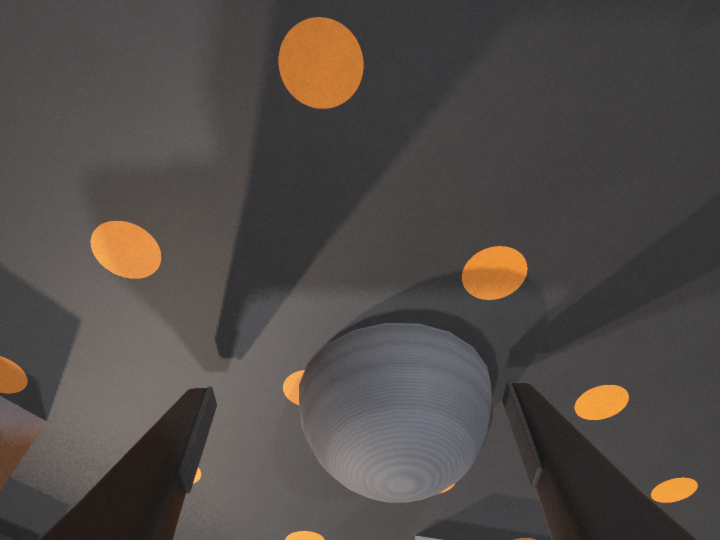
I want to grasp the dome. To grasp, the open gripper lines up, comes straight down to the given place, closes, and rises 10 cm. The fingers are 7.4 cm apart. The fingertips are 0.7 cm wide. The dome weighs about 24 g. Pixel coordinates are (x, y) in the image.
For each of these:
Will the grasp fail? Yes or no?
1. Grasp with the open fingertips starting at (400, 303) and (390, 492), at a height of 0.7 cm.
No
